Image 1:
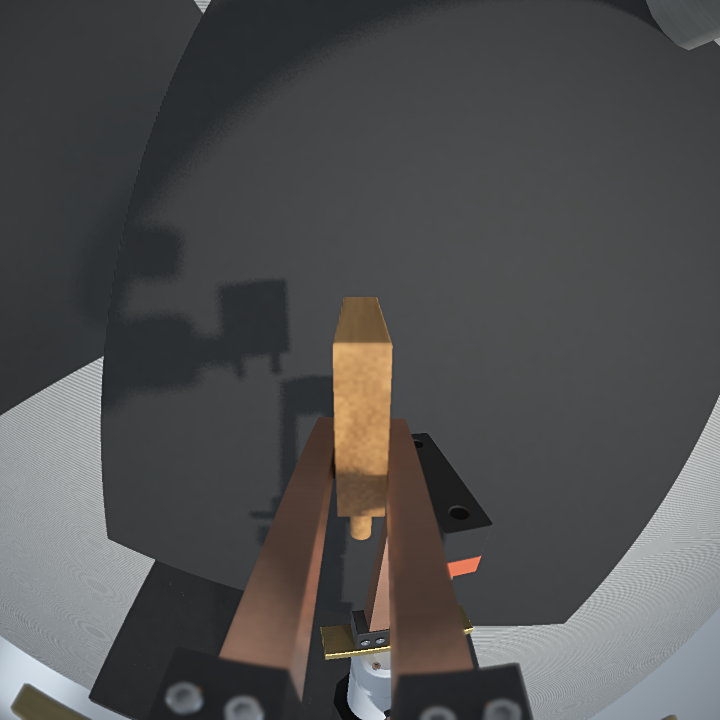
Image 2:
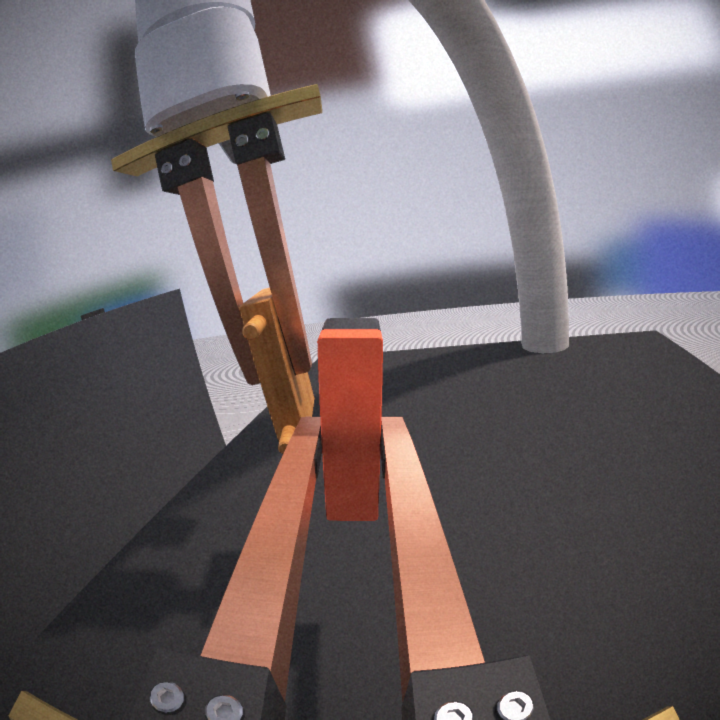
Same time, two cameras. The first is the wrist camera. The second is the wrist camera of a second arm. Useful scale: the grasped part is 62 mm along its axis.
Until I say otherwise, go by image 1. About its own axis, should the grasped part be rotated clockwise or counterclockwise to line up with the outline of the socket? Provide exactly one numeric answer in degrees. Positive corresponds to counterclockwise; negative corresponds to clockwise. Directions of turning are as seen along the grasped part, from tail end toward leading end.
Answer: 11
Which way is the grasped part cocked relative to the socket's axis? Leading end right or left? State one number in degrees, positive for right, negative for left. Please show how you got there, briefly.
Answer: Leading end at (360, 487)
50 mm back along its center line: (361, 353)
If it were straight, that would be at (369, 352)
The difference has a component of 8.4 px left
At about 3.29 px/mm, that's 8.4 / 3.29 = 2.6 mm
Its tail end leans asin(2.6 / 50) = 3° that way, so its leading end points right
Final answer: 3
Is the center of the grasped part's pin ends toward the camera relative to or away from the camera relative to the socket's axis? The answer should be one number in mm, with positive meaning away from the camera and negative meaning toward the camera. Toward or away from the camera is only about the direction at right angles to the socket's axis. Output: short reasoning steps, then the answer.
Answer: Image 1: leading end at (360, 487), socket at (434, 474)
Image 2: leading end at (268, 394), socket at (352, 407)
Let g be the gap along the axis, d the offset away from image 1's camera, and s the offset to the right in image 1
s ≈ -26.9 mm
In image 1 it looks -9.7 mm out along the axis: 0.83 g + 0.55 d + 0.06 s = -9.7
In image 2 it looks 3.3 mm out along the axis: 0.44 g - 0.82 d + 0.36 s = 3.3
Solving: g = 0.6 mm, d = -15.5 mm
Final answer: -15.5
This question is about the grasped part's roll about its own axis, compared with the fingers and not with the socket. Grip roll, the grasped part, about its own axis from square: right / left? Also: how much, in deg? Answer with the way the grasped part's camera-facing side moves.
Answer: right, 2 degrees
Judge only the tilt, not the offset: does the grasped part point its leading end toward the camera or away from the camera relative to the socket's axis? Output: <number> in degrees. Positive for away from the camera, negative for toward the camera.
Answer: 1
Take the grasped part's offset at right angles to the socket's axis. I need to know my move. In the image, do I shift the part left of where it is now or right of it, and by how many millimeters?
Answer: Right of it, 26.9 mm
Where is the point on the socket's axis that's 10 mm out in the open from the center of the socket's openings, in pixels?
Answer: (438, 452)
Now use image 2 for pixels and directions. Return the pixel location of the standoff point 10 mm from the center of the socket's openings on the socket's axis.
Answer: (353, 396)
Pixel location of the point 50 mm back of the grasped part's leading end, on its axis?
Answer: (285, 352)
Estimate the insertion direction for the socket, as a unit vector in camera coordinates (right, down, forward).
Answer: [0.00, 0.32, -0.95]
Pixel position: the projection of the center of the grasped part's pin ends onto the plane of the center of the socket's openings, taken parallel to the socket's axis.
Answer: (267, 395)
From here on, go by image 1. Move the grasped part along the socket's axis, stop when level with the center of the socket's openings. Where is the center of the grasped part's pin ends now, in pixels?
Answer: (360, 488)
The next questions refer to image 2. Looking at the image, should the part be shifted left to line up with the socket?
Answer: No
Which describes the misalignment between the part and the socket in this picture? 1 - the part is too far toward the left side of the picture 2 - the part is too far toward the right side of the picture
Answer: 1
